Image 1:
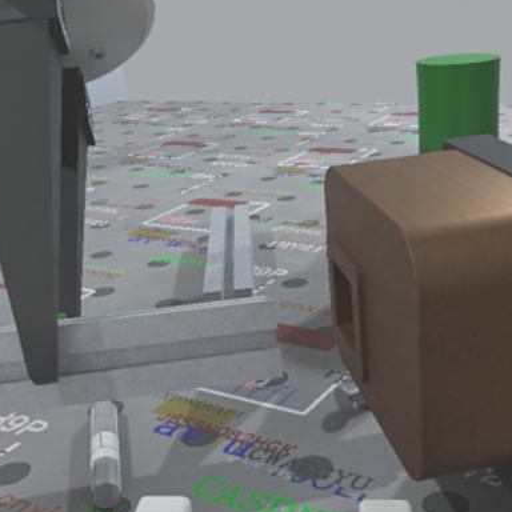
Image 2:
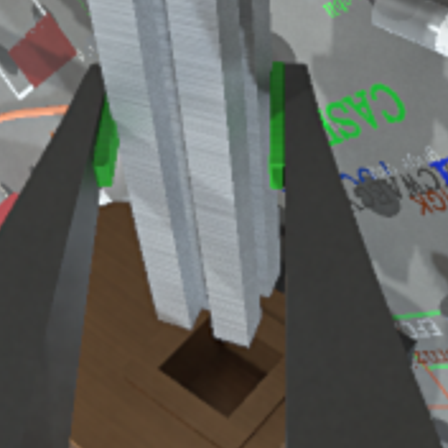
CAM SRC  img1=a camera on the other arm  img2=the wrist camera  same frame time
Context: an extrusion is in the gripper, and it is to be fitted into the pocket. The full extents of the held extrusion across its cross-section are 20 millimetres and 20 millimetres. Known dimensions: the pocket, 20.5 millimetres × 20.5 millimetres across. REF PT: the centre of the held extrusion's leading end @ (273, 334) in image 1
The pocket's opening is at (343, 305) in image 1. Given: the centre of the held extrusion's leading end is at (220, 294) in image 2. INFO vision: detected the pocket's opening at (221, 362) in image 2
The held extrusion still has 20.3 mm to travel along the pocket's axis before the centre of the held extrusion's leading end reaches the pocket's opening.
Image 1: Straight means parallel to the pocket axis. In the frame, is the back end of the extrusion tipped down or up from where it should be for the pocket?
up

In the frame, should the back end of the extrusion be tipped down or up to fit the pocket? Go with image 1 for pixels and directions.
down

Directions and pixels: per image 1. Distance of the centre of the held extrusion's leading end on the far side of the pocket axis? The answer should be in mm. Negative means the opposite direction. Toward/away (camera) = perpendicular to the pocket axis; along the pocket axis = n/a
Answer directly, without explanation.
-0.4

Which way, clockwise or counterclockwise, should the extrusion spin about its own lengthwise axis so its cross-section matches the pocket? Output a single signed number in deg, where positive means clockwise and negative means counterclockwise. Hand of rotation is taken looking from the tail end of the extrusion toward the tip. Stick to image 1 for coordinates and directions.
+18.3

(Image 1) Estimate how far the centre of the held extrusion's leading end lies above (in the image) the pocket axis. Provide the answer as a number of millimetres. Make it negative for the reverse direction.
-4.8

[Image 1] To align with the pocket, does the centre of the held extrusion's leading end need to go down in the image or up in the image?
Up

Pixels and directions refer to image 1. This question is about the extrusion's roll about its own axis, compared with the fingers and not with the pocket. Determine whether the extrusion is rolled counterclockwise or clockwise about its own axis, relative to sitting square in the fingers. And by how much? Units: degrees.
Clockwise, 18.8 deg
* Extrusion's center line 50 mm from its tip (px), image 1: (82, 358)
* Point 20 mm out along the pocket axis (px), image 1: (271, 316)
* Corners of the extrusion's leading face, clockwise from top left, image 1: (264, 295), (274, 299), (283, 377), (272, 366)
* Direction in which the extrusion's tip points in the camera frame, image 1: [0.98, -0.11, 0.17]
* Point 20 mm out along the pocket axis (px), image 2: (216, 314)
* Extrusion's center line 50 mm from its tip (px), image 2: (199, 134)
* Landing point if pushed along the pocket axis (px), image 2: (225, 344)
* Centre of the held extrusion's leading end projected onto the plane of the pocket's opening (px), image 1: (346, 322)

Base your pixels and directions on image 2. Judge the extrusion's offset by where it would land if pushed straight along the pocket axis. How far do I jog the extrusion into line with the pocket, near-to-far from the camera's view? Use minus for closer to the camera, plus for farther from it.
-4.7 mm

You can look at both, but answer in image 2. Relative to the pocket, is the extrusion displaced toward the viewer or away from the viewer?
Away from the viewer

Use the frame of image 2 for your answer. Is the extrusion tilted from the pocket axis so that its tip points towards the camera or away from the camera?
Away

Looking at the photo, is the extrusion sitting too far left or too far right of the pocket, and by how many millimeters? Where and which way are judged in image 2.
Too far right, 1.3 mm

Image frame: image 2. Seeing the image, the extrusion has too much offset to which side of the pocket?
The right
